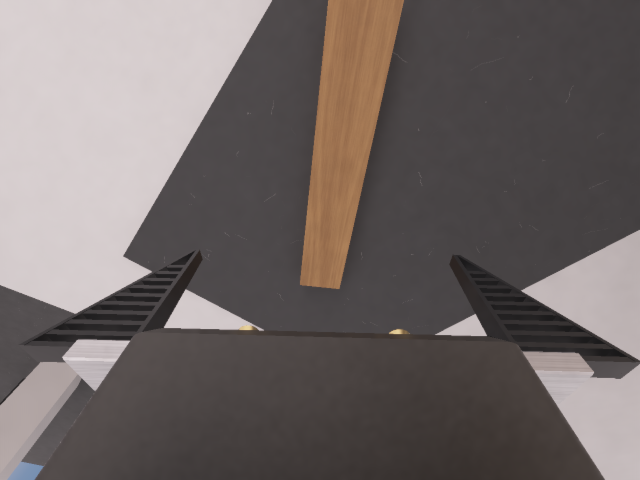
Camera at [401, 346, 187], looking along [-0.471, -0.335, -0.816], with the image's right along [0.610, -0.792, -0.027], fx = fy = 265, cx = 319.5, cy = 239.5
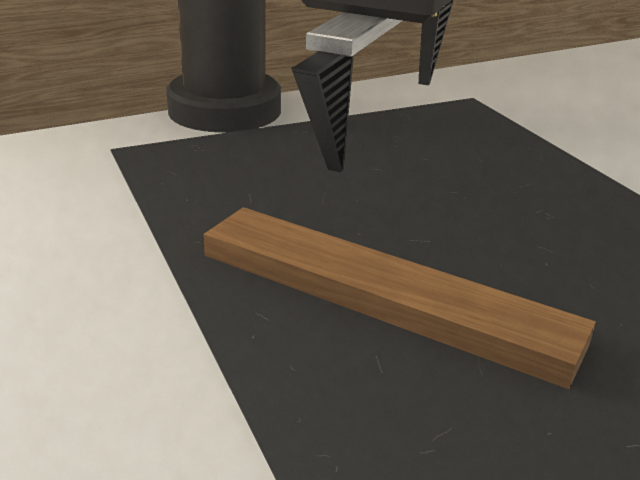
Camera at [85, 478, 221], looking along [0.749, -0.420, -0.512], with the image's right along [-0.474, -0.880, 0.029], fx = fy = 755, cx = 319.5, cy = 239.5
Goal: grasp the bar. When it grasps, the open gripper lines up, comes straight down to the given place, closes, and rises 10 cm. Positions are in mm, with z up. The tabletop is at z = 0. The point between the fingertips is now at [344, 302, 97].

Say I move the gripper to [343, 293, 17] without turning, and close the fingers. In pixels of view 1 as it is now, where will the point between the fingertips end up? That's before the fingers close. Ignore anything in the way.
[337, 191]

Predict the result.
The fingers miss it, and close on air.
